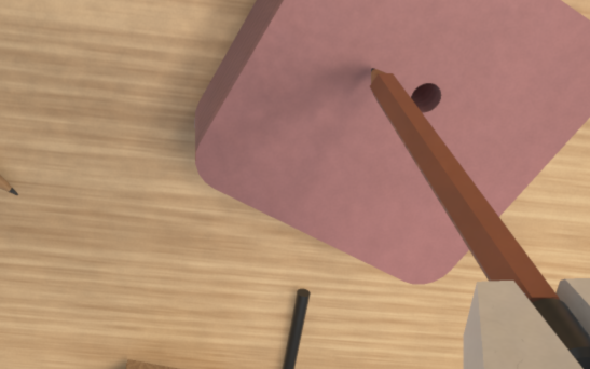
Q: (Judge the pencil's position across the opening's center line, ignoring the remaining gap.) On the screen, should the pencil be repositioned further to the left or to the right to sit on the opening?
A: It should be repositioned further to the right.
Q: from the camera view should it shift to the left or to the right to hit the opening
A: to the right
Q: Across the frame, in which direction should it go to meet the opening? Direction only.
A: right
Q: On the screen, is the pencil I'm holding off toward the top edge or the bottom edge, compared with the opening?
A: top
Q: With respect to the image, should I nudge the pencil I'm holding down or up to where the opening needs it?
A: down
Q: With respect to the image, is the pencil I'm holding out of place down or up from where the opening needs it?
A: up
